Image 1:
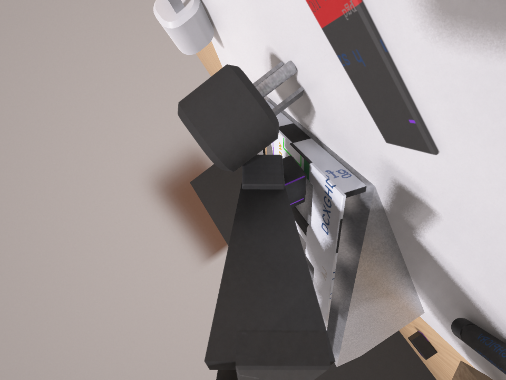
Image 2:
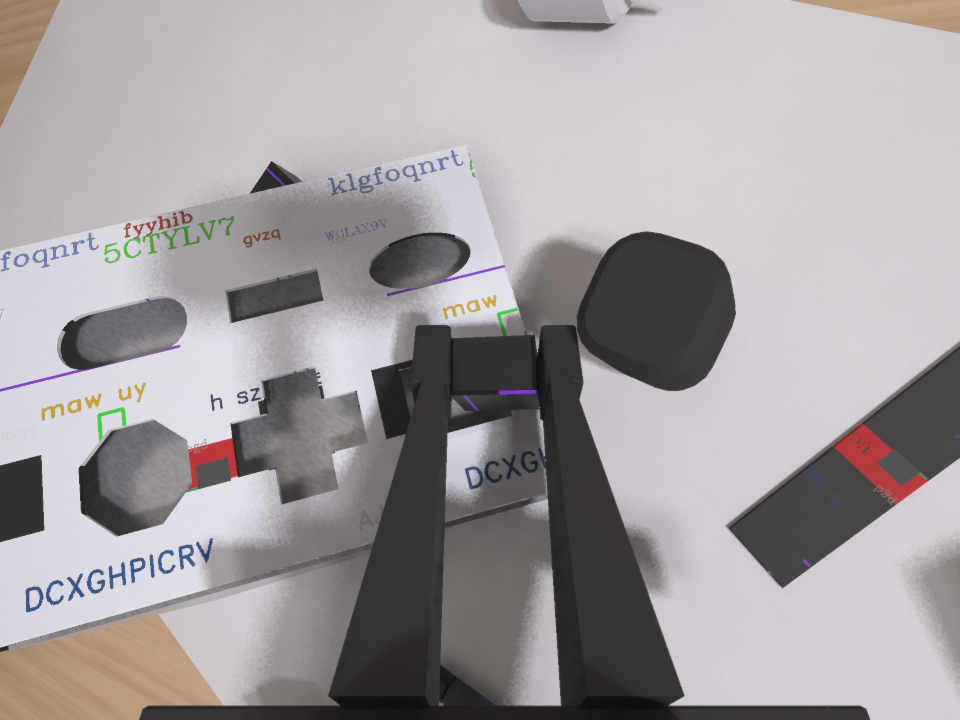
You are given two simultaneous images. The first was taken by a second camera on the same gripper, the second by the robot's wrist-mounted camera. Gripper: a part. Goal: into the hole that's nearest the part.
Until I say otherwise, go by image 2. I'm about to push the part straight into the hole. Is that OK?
No. Swing the part's back end 7° to the right and 4° toward the top of the picture, pivoting on its leading end. Roll it 15° anticlockwise, as seen from its back end. Move the part 13.4 mm to the left. Then guide it straight in.
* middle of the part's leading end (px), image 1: [299, 178]
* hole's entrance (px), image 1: [300, 196]
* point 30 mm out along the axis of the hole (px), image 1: [245, 212]
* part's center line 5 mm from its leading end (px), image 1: [290, 182]
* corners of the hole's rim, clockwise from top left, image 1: [291, 163], [311, 185], [309, 229], [291, 204]
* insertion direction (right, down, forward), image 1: [0.94, -0.27, 0.23]
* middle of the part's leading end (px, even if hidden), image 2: [502, 385]
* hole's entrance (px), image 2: [455, 391]
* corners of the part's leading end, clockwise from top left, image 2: [469, 365], [534, 362], [536, 406], [469, 408]
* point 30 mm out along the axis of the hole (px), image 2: [449, 359]
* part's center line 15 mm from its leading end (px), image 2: [496, 374]
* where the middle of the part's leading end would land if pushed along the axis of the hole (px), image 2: [501, 387]
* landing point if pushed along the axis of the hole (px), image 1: [302, 177]
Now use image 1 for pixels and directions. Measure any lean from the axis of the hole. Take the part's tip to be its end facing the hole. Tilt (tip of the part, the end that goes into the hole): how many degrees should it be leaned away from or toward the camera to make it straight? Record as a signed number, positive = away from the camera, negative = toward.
4°
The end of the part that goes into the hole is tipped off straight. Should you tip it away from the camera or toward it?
away
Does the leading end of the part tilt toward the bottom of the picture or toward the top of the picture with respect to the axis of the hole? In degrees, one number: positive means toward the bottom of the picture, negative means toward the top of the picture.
-7
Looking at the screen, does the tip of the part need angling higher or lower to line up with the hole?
Lower
